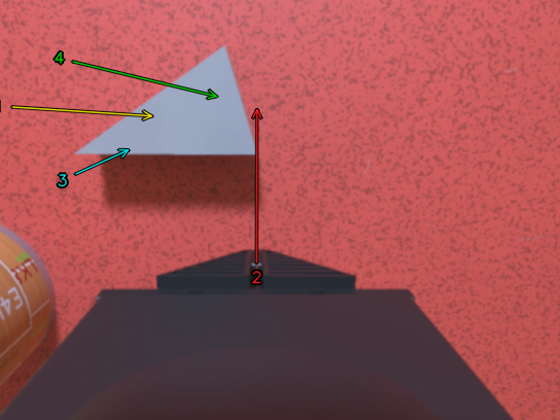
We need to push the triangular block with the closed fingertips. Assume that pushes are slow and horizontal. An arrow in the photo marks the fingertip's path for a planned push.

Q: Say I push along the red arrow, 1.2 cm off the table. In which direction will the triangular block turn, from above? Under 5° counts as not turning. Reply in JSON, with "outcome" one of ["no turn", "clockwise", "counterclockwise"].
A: {"outcome": "counterclockwise"}
